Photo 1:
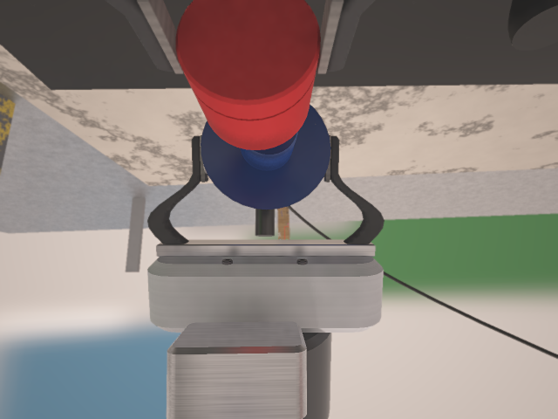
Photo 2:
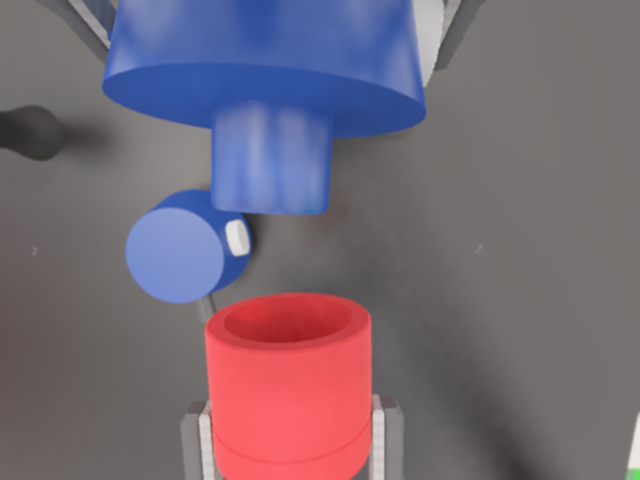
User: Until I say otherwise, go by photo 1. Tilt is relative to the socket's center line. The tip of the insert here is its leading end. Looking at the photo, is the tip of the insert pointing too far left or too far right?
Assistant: It's pointing too far right.
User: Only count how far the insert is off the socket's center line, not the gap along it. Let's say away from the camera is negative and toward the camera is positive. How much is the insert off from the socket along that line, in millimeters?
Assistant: -1.1 mm
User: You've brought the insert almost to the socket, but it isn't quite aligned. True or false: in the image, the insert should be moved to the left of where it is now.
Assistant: True
